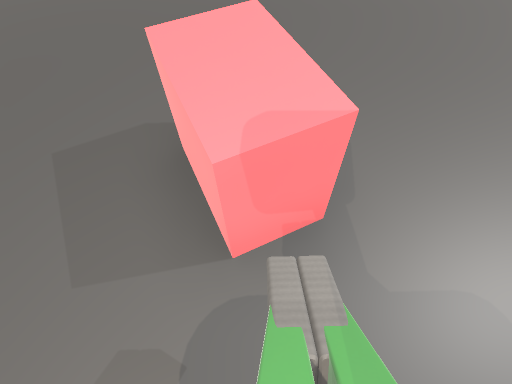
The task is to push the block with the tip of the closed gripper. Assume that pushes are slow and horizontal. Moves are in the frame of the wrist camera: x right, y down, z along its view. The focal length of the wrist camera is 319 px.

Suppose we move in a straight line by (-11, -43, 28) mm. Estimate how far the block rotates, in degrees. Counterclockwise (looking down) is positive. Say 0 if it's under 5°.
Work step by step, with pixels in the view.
The push goes from (295, 279) to (256, 142).
In the view, it goes mostly up.
The center of mass is at (244, 133). Projected to the push's height, it's at (241, 97).
The push's line passes through the center of mass.
Pushing up, through the center of mass, slides it with almost no turn.
Answer: 0
